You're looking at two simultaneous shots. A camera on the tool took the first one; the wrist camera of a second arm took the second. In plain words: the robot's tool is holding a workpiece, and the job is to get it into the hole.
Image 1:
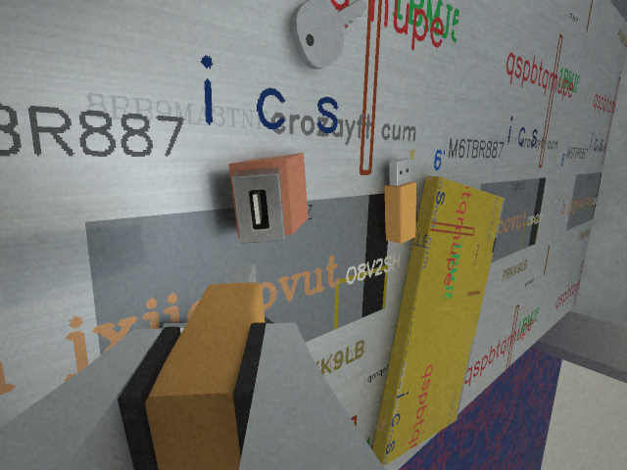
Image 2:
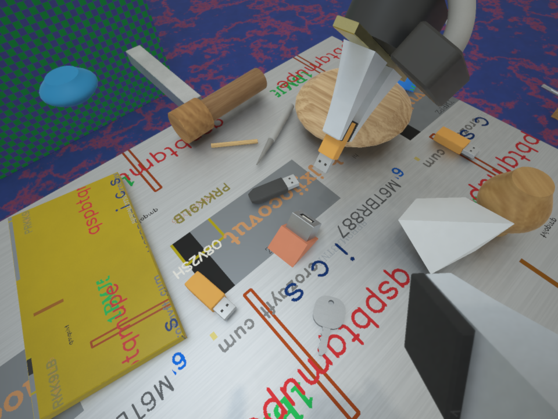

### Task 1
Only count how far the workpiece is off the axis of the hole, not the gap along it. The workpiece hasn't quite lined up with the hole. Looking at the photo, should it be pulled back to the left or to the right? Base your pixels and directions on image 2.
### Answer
It should be pulled back to the right.

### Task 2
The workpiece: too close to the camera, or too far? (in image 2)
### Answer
Too far

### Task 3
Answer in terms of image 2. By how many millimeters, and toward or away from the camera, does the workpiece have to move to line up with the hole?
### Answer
4.0 mm toward the camera.

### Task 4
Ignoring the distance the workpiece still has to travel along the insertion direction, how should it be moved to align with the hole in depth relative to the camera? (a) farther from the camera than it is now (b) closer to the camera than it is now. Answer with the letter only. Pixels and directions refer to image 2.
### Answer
b

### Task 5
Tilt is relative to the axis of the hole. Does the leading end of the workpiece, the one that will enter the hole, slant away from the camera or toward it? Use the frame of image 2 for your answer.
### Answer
toward
